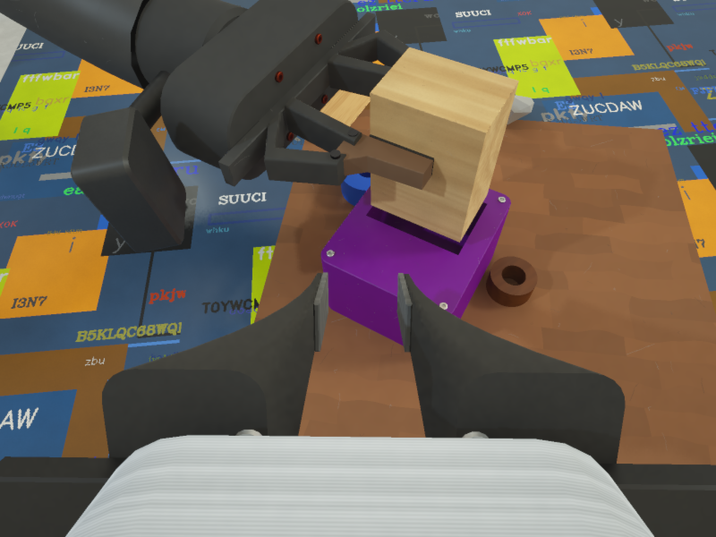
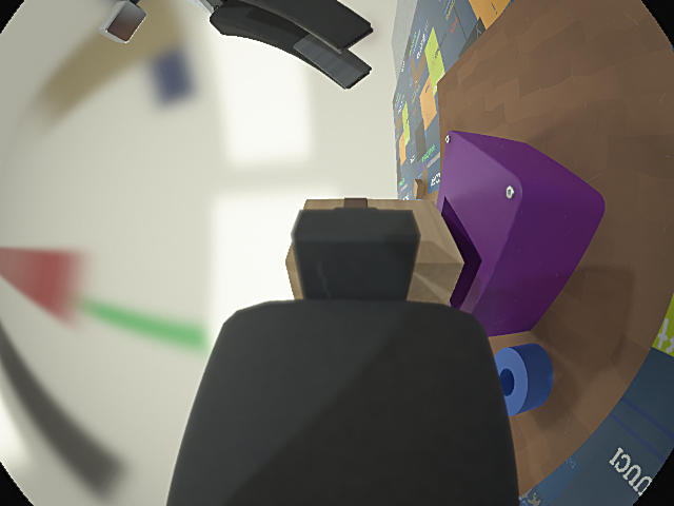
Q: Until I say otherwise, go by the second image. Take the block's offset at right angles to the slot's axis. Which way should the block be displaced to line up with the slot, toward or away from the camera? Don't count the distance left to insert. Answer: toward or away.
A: toward
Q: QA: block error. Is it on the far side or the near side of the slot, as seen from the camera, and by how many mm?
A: Far side, 0.9 mm
